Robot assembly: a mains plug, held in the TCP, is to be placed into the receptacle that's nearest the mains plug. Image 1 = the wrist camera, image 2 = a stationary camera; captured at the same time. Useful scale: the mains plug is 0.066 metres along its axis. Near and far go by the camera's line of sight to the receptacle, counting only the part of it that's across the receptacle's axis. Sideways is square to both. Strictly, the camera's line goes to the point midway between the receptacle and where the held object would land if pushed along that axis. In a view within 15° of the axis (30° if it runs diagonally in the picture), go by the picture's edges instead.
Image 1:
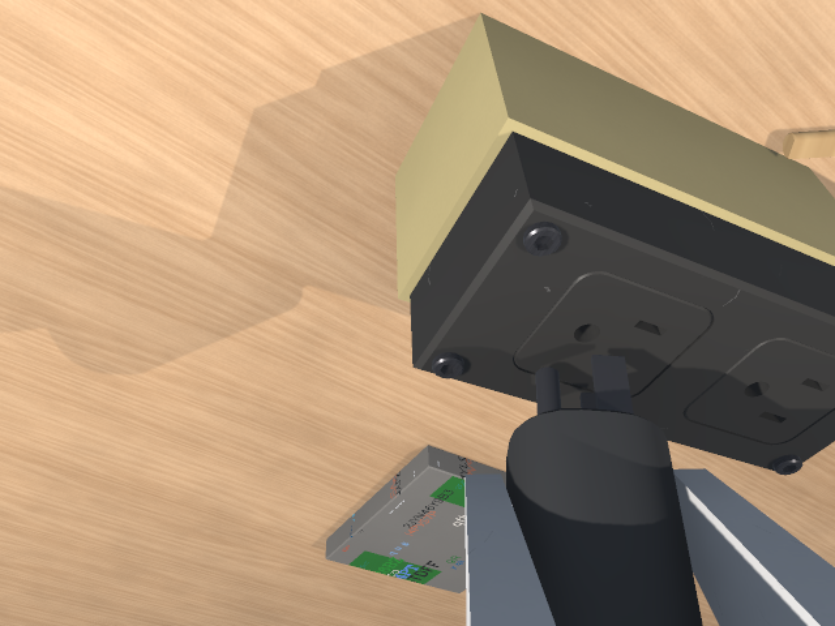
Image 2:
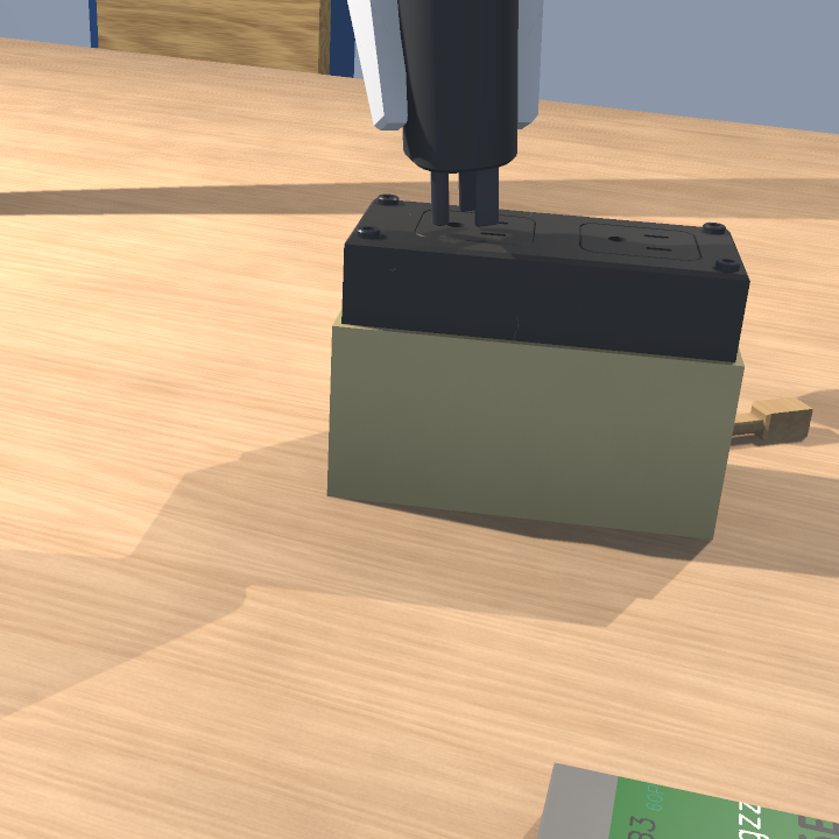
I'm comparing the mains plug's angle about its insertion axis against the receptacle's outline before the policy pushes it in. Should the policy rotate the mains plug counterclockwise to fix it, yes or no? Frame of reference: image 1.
No.

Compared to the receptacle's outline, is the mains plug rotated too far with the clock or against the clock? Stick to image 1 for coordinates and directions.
against

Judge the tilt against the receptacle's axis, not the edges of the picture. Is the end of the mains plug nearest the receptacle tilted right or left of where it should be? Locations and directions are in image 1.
right

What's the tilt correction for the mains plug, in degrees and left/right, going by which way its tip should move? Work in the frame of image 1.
7° left

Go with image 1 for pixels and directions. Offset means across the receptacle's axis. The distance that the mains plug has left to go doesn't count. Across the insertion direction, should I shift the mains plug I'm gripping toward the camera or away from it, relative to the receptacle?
I should shift it toward the camera.

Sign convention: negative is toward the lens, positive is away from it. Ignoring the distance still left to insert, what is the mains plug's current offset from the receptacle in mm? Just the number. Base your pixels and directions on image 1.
3.1

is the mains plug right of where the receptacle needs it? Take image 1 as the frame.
no

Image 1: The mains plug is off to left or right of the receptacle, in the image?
Left

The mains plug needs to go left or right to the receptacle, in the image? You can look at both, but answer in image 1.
Right
